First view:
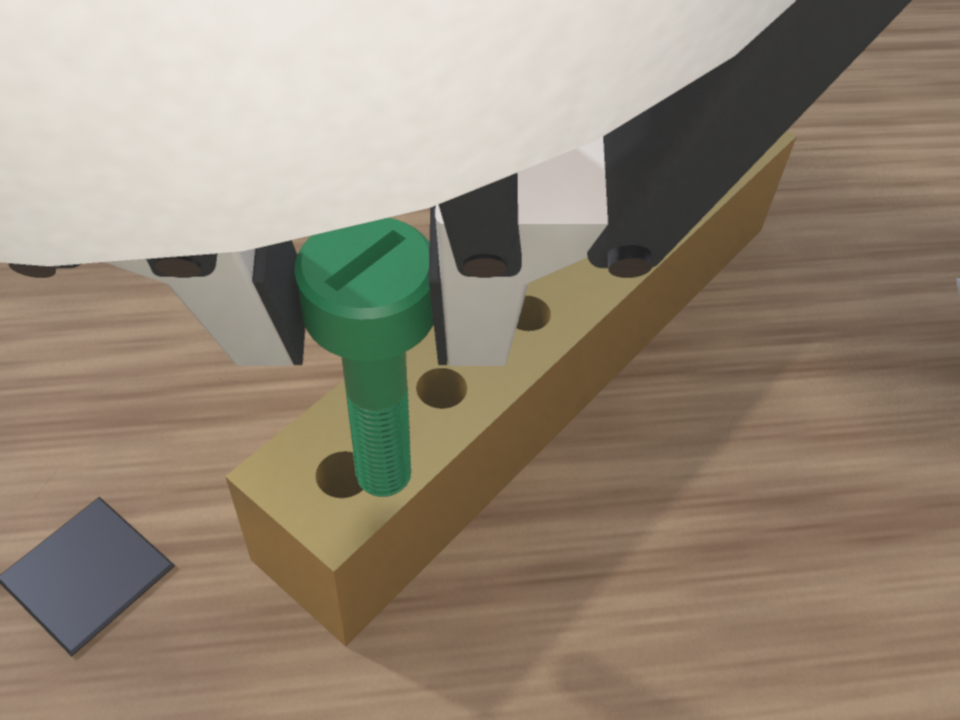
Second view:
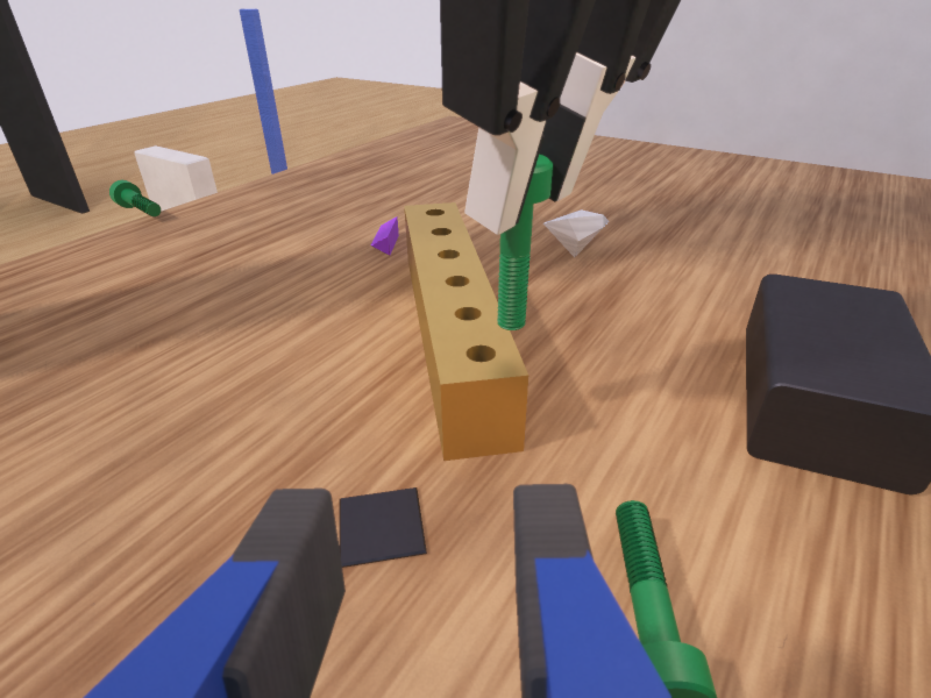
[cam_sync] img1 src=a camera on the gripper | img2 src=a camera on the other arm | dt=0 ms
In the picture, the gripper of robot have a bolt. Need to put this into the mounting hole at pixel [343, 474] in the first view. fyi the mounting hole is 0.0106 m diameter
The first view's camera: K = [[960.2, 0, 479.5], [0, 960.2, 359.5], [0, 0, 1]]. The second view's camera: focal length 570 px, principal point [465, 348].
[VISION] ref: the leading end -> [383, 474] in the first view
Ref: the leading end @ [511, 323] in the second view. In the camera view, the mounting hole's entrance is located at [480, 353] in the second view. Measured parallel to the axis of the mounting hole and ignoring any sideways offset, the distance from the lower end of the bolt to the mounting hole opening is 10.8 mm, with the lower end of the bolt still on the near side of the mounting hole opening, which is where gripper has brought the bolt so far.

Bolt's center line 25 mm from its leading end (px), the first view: [377, 392]
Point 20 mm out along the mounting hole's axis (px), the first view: [335, 413]
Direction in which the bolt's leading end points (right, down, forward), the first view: [-0.04, 0.61, 0.79]
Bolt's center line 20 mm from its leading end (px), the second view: [514, 271]
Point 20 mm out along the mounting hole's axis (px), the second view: [481, 303]
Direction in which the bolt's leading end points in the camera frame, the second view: [0.00, 0.82, 0.57]
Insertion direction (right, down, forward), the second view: [0.01, 0.83, 0.56]
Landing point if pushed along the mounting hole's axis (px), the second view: [510, 349]
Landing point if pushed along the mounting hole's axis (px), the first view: [385, 504]
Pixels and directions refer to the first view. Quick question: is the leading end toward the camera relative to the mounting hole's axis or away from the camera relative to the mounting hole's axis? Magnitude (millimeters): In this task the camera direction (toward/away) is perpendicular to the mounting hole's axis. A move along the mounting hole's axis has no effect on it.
Toward, 7.6 mm
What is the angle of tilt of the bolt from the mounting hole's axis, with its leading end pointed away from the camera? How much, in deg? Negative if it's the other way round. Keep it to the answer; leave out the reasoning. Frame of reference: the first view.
1.0
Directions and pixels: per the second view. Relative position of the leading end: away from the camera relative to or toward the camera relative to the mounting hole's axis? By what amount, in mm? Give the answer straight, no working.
Away, 2.9 mm
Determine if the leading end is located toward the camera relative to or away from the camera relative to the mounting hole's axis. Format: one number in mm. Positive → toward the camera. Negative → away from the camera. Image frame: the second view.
-2.9
